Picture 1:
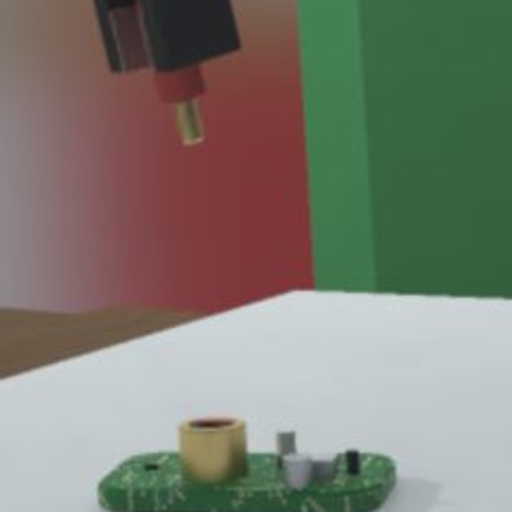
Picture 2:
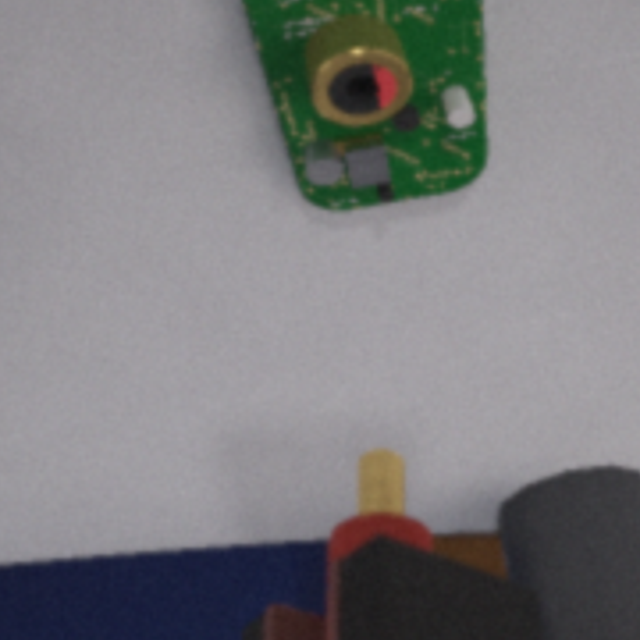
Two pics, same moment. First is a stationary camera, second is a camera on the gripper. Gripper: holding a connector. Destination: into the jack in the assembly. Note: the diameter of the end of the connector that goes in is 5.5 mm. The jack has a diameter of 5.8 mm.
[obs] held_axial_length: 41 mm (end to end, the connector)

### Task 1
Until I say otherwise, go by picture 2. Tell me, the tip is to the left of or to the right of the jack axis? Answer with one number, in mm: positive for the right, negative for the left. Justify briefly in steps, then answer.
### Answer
Tip at (381, 457), jack at (362, 89)
Gap along the axis ≈ 67.8 mm
Pushed straight in, it lands at (319, 106)
Its miss has a component of 45.1 px to the left
Scale that way ≈ 6.23 px/mm
Offset = 45.1 / 6.23 = 7.2 mm
So: -7.2
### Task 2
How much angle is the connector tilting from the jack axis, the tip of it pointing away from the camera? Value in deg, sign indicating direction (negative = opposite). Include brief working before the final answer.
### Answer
If it were straight, the connector would be seen about 62° from end-on
It's seen about 55° from end-on
Its tail end leans 62 - 55 = 7° nearer to the camera, so its tip points further from the camera
So: 7
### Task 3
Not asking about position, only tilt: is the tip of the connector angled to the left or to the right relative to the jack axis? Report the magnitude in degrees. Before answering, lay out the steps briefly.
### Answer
Tip at (381, 457)
10 mm back along its center line: (381, 530)
If it were straight, that would be at (394, 534)
The difference has a component of 11.7 px to the left
At about 8.9 px/mm, that's 11.7 / 8.9 = 1.3 mm
Its tail end leans asin(1.3 / 10) = 7° that way, so its tip points to the right
So: right, 7 degrees
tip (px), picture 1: (193, 141)
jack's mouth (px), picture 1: (211, 423)
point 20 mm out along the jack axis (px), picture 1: (206, 340)
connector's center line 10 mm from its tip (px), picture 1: (183, 100)
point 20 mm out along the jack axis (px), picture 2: (380, 165)
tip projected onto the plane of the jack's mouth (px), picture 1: (211, 430)
